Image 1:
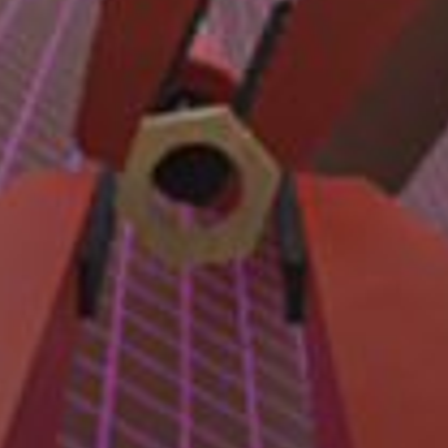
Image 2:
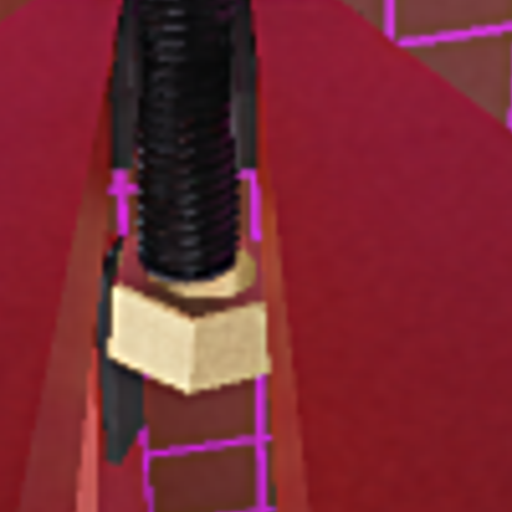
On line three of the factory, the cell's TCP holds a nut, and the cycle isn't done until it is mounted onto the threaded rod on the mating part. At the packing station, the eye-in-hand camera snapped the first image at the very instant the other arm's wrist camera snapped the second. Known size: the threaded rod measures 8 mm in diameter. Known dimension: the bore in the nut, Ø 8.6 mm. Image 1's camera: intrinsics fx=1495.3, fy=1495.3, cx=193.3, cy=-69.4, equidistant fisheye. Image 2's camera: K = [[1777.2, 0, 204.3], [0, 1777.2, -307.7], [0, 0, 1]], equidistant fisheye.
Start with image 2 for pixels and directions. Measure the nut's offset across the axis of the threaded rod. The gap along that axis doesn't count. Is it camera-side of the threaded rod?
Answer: No.

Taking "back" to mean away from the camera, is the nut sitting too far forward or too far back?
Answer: too far back

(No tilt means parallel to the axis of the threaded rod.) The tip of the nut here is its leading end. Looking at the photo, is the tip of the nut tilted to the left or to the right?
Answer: To the right.

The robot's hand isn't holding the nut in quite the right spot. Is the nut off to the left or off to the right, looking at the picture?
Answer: It's off to the right.

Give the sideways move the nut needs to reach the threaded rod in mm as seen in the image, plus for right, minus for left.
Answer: -1.0 mm

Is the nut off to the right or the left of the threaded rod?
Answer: It's off to the right.
